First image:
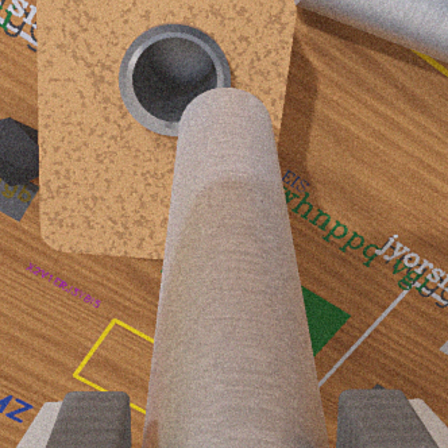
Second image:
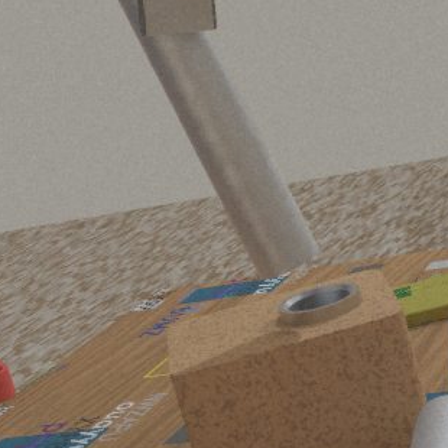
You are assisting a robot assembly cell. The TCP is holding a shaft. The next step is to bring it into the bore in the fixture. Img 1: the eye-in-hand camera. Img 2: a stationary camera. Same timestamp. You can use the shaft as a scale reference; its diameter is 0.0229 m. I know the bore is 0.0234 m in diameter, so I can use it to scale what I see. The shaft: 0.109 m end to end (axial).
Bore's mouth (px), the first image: (174, 82)
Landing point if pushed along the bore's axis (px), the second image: (302, 312)
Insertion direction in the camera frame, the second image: [0.25, 0.95, 0.21]
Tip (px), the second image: (289, 263)
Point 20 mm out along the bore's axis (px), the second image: (304, 245)
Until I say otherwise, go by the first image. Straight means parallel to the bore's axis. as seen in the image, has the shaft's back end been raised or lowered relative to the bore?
it's been lowered.
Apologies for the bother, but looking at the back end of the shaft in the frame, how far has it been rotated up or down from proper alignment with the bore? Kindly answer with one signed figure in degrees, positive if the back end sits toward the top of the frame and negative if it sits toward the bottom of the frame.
-11°
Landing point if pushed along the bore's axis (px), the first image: (222, 112)
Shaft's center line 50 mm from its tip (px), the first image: (229, 262)
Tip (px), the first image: (225, 130)
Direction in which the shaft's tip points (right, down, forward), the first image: [0.04, -0.54, 0.84]
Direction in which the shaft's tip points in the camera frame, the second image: [0.43, 0.88, 0.22]
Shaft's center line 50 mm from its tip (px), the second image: (225, 136)
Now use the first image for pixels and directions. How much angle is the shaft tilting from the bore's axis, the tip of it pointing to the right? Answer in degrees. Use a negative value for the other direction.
1
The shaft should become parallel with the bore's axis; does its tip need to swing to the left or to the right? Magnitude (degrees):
Left, 1°
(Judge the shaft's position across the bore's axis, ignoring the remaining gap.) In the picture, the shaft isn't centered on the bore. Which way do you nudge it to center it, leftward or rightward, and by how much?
Leftward, 13.2 mm
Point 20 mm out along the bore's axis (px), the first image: (171, 98)
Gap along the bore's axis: 18.5 mm
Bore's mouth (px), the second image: (318, 297)
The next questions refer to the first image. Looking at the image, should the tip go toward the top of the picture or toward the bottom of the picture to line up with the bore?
Up
